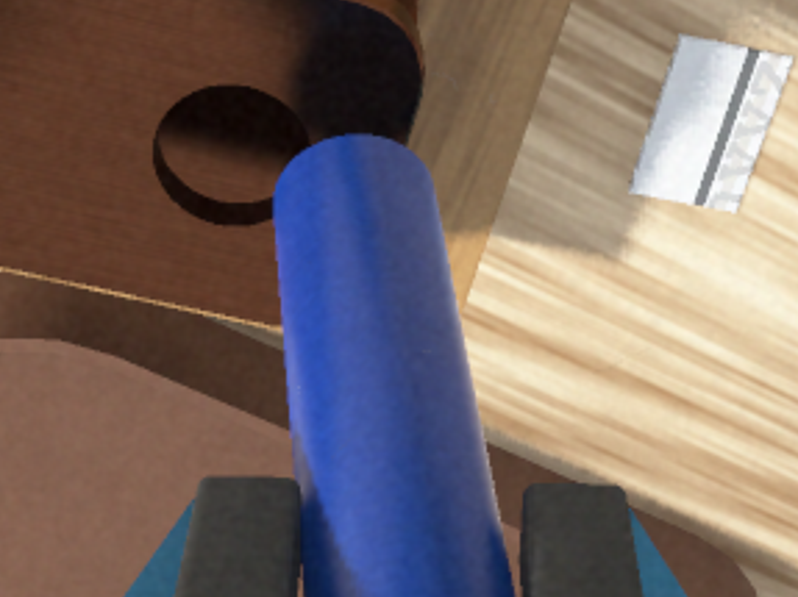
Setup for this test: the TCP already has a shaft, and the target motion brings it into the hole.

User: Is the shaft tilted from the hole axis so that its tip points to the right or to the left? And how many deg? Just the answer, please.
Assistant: Left, 6 degrees

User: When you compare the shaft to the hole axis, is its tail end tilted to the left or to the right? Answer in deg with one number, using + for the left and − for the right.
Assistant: -6

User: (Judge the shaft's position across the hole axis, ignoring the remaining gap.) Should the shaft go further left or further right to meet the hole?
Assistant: left

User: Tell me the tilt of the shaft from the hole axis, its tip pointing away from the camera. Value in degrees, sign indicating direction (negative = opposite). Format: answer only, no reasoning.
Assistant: -8

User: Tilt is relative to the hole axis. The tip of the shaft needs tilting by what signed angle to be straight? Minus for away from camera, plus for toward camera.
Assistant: -8°

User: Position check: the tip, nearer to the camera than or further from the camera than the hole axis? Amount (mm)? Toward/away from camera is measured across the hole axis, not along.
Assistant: Nearer, 3 mm
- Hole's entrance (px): (232, 157)
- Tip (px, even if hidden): (353, 195)
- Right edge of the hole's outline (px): (312, 164)
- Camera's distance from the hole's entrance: 18.7 cm
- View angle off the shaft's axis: 37 degrees
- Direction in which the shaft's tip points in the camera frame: [-0.11, -0.66, 0.74]
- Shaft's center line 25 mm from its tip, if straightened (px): (351, 326)
